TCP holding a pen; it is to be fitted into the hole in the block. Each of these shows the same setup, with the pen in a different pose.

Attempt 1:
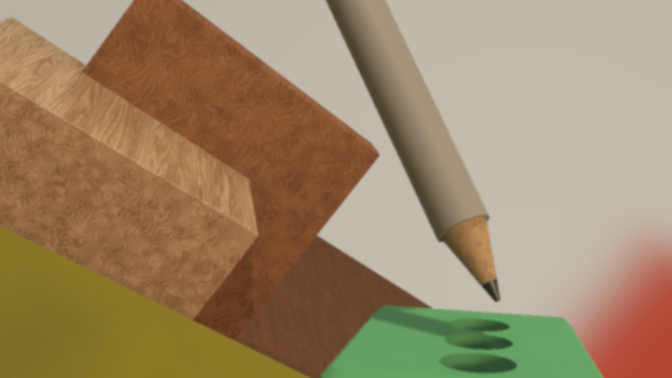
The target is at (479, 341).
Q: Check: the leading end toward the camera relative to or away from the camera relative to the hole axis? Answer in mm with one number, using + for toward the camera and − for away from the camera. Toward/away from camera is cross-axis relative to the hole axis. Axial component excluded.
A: -0.1

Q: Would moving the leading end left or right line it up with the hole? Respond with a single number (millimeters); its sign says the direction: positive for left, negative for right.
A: 2.9

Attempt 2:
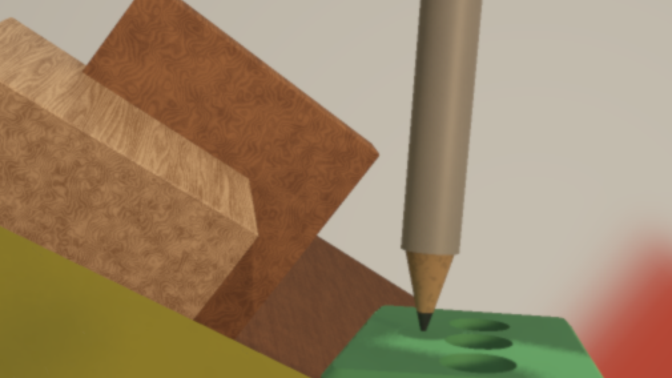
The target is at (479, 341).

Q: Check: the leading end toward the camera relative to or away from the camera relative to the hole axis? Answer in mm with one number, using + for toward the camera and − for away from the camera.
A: -2.6

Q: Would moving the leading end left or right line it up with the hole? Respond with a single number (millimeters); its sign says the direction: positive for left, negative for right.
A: -10.2

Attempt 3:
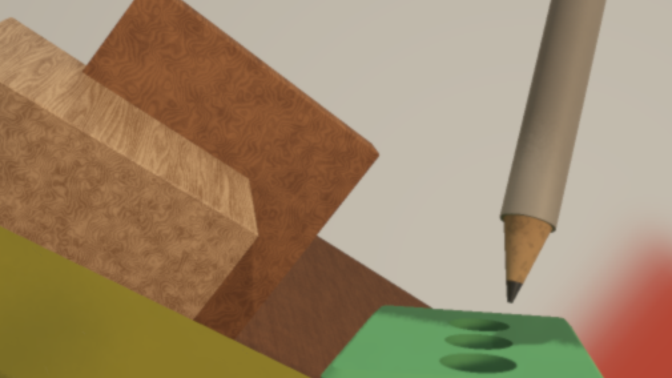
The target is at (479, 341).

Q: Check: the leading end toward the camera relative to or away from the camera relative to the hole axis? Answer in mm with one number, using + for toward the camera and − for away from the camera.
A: 2.2

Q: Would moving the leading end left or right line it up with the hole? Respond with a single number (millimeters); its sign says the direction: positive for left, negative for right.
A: 5.0

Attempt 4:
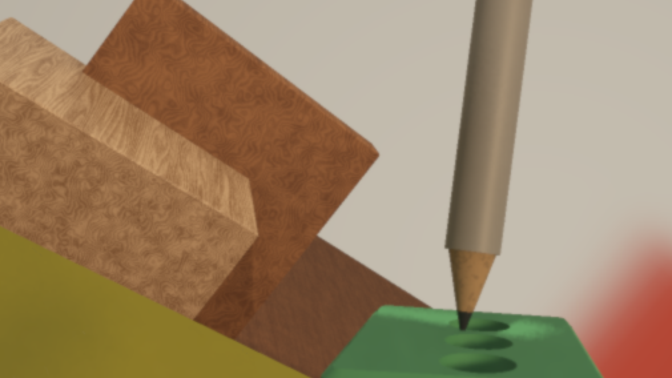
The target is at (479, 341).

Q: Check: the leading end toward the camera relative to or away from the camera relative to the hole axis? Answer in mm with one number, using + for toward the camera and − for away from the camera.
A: -4.5

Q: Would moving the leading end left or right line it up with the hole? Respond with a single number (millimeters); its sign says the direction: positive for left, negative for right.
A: -3.2

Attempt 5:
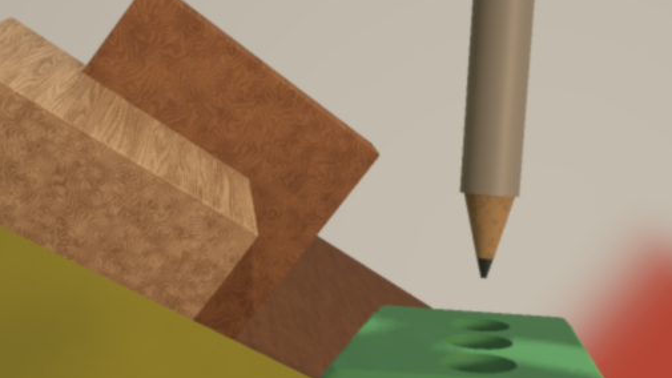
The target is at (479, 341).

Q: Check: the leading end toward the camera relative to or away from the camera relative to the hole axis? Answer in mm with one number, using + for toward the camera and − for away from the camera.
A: 0.0

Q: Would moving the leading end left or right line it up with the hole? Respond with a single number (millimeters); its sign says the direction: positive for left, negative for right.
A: 0.0
